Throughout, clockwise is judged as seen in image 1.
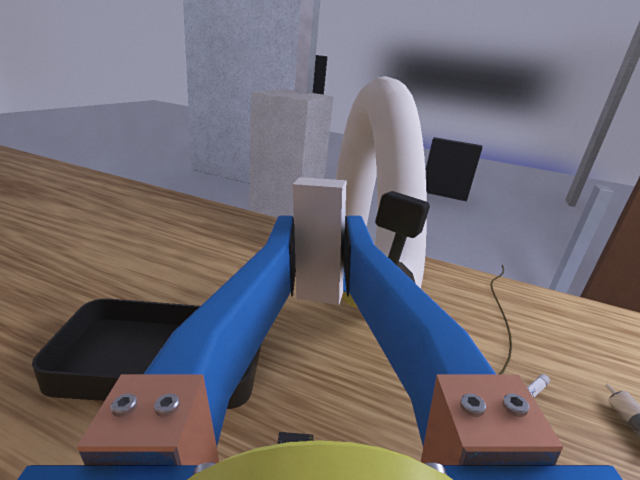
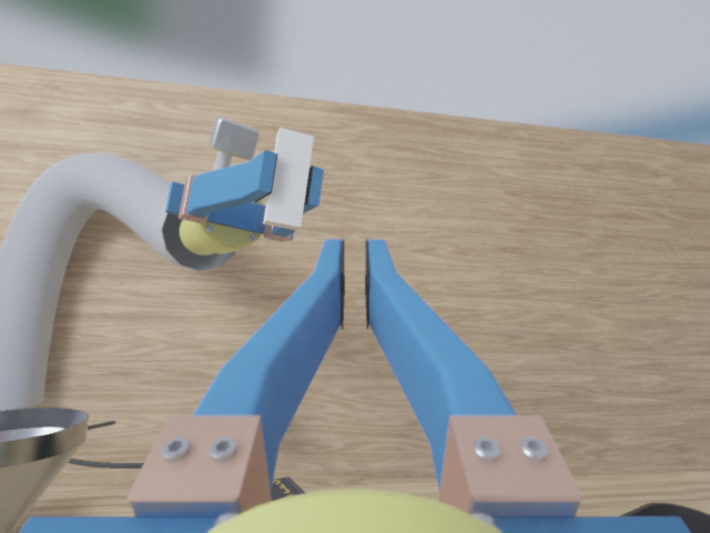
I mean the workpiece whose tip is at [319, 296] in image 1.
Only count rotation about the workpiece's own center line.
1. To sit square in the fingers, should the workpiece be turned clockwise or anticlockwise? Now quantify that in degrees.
13° anticlockwise

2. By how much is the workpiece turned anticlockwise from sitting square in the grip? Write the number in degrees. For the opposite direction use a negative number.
-13
